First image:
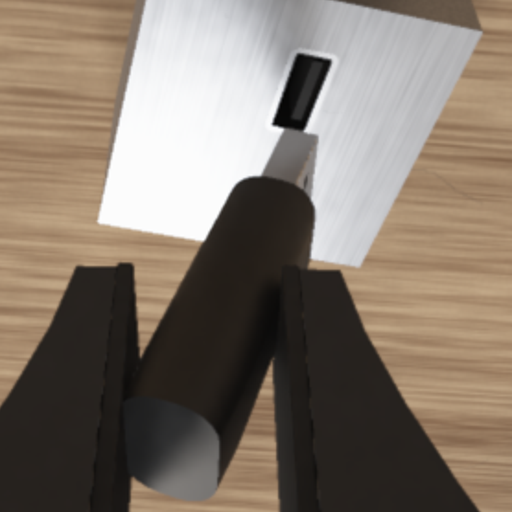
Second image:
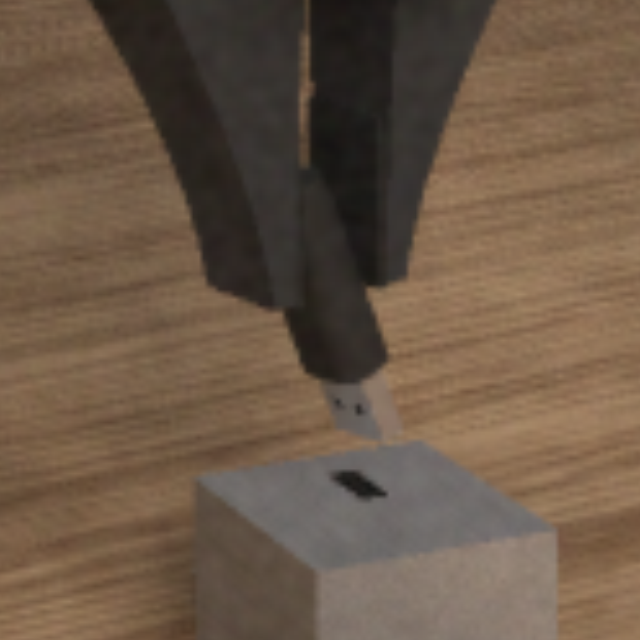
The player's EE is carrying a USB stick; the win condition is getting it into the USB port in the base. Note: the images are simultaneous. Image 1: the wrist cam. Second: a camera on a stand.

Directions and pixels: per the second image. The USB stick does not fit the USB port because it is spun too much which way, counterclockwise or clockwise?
counterclockwise

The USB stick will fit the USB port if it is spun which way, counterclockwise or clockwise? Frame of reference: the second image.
clockwise

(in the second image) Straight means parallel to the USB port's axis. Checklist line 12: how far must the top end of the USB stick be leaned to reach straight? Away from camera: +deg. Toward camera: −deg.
8°

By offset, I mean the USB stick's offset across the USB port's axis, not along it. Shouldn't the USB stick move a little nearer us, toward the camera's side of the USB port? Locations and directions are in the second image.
No

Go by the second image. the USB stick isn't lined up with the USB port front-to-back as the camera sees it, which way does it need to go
back, away from the camera

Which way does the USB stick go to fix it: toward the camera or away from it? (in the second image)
Away from the camera, 3.5 mm.

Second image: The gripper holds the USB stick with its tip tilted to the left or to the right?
The tip is tilted to the right.

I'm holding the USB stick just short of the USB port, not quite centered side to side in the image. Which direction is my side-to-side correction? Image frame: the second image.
Leftward.

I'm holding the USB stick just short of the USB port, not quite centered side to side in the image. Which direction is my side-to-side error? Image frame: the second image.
Rightward.

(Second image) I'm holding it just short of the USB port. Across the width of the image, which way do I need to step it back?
To the left.
